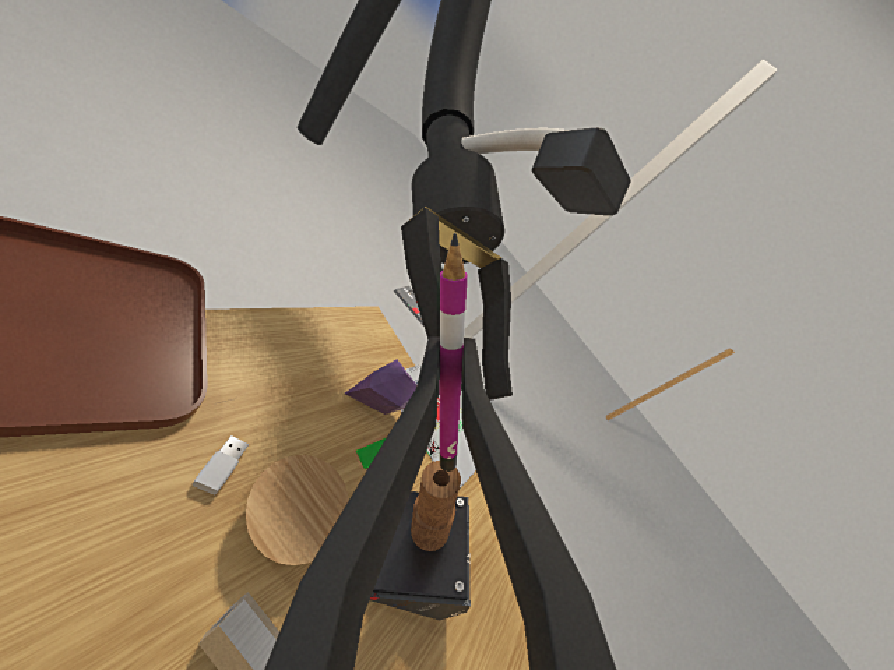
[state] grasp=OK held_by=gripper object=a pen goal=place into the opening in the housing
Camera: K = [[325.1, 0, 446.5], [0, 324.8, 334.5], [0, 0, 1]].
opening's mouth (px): (441, 478)
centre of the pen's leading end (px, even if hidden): (448, 464)
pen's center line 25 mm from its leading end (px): (448, 437)
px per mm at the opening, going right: 1.7
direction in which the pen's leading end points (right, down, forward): [-0.01, 0.80, 0.60]
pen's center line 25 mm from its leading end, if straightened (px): (454, 437)
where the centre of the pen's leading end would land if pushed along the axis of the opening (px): (444, 478)
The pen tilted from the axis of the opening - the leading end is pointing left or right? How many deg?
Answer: 6.4° right
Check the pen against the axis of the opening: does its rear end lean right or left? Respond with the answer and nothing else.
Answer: left
